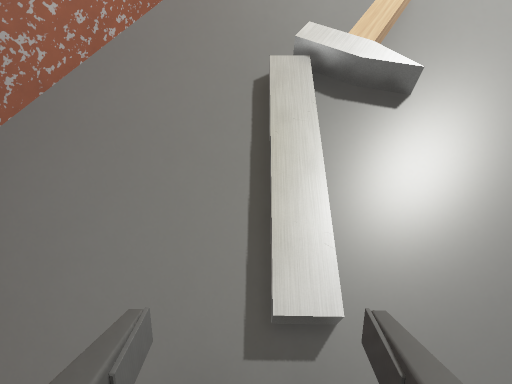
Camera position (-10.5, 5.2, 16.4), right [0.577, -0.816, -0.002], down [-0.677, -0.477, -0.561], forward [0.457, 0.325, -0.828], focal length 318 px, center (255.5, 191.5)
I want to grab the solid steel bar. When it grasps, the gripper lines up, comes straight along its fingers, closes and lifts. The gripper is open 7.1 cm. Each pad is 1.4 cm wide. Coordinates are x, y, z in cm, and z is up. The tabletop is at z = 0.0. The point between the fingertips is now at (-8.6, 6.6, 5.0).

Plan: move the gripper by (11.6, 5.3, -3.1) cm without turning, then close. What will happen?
It's held firmly, and lifts cleanly.
